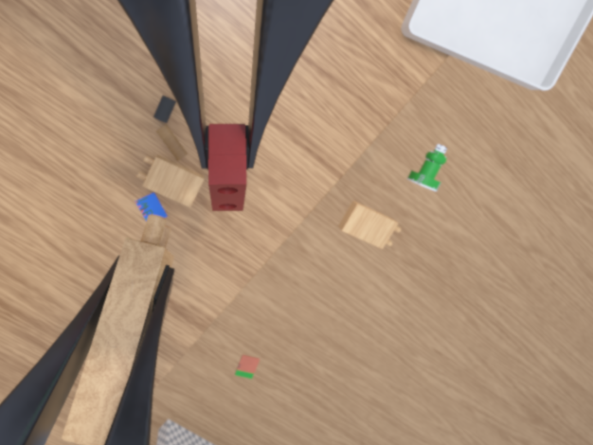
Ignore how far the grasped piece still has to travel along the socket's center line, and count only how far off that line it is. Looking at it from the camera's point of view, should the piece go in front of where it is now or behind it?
front
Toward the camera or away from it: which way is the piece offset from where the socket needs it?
Away
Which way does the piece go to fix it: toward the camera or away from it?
Toward the camera, 3.3 mm.
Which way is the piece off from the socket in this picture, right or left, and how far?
Left, 25.1 mm
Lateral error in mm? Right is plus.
-25.1 mm
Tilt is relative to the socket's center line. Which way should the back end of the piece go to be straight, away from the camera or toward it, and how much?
Toward the camera, 4.9 degrees.
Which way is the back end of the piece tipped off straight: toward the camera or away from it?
The back end is tipped away from the camera.
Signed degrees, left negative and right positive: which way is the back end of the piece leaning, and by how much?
-13.1°
